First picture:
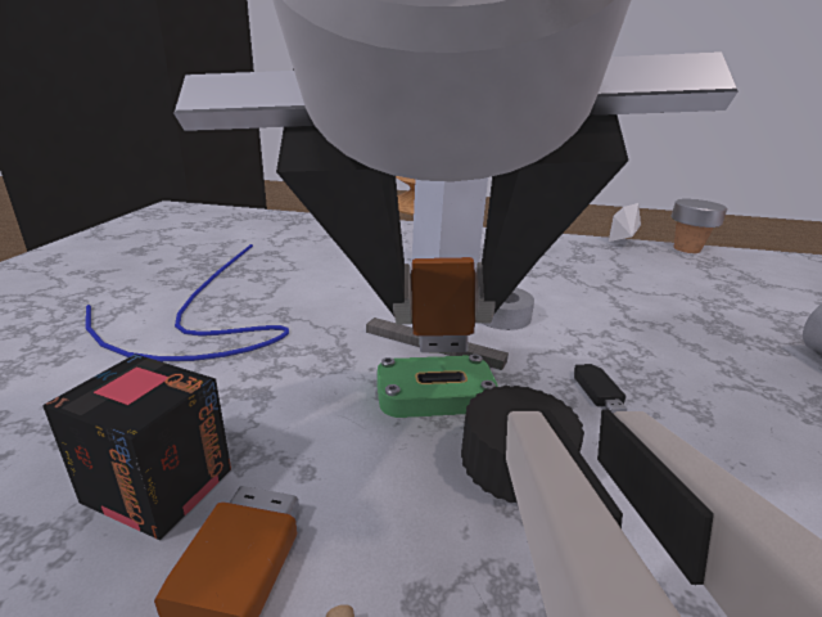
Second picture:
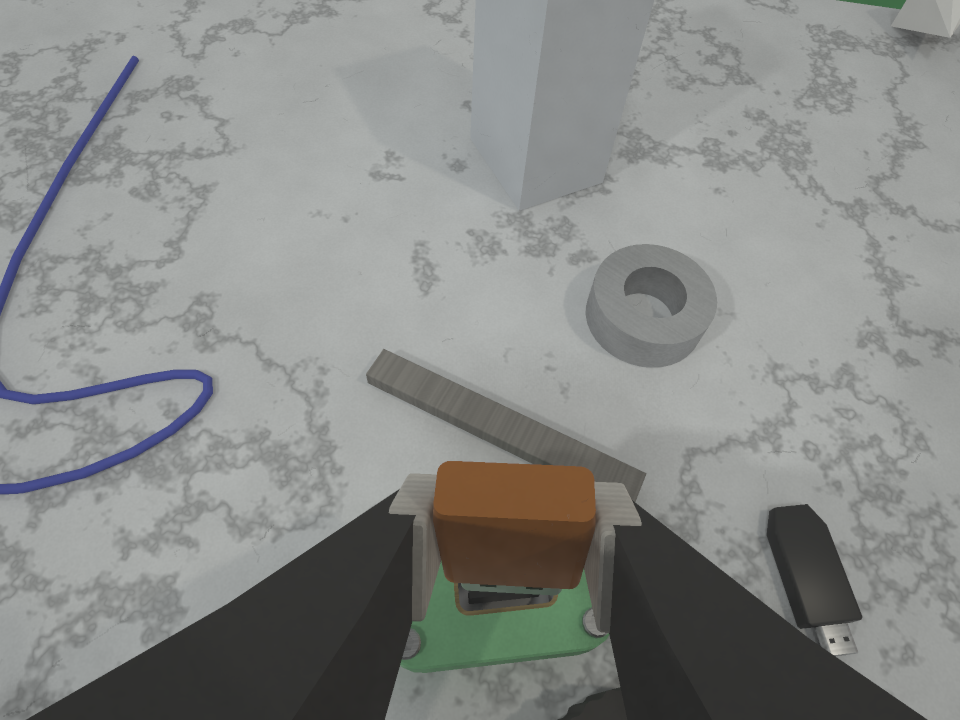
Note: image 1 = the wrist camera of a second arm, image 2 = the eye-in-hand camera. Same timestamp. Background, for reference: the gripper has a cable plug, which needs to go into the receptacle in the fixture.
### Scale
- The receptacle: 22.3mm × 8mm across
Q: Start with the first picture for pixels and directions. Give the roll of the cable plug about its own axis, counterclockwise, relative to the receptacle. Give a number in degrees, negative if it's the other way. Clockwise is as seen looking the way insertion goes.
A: -10

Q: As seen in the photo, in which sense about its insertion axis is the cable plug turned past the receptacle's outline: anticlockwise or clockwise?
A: clockwise

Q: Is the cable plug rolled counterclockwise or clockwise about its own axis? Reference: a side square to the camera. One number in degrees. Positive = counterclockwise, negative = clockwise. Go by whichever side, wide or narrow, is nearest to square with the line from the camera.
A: 1

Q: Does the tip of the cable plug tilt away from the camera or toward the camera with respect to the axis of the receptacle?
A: toward

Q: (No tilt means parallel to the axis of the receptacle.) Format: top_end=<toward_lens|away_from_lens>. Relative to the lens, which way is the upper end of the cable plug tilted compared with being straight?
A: top_end=away_from_lens

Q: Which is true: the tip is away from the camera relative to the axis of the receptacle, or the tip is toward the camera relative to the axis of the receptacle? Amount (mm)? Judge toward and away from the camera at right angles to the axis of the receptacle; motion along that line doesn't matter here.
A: toward, 0.2 mm

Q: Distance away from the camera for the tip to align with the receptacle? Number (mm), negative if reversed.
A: 0.2

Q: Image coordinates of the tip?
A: [443, 349]

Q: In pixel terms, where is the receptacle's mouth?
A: [441, 377]

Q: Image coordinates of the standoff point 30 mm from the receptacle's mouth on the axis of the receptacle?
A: [446, 320]

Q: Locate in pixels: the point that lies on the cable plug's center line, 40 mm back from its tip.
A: [442, 263]

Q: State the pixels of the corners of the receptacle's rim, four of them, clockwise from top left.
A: [416, 373], [462, 371], [466, 381], [419, 383]

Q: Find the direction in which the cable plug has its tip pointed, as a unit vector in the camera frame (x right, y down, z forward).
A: [0.03, 0.94, 0.33]

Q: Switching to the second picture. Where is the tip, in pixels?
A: [511, 576]

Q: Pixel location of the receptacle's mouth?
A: [505, 589]

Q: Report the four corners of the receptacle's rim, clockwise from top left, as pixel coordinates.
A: [457, 576], [549, 566], [555, 601], [460, 612]

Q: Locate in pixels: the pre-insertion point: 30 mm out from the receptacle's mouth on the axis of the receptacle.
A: [518, 559]

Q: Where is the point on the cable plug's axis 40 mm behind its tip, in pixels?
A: [514, 493]

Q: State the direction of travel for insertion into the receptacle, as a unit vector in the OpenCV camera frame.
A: [-0.04, 0.50, 0.86]

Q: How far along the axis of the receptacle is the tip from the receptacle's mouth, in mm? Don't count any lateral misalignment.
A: 15.2 mm

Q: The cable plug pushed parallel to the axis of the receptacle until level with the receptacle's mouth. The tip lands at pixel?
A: [506, 589]

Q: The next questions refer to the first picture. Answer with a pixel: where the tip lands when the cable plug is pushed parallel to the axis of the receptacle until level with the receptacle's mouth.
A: [441, 377]

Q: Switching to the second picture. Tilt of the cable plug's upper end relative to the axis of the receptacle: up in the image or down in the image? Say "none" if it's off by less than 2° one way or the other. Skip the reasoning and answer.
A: up

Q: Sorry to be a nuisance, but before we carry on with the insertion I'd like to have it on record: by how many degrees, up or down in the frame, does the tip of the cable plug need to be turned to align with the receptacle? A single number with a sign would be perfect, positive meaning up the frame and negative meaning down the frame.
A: +7°
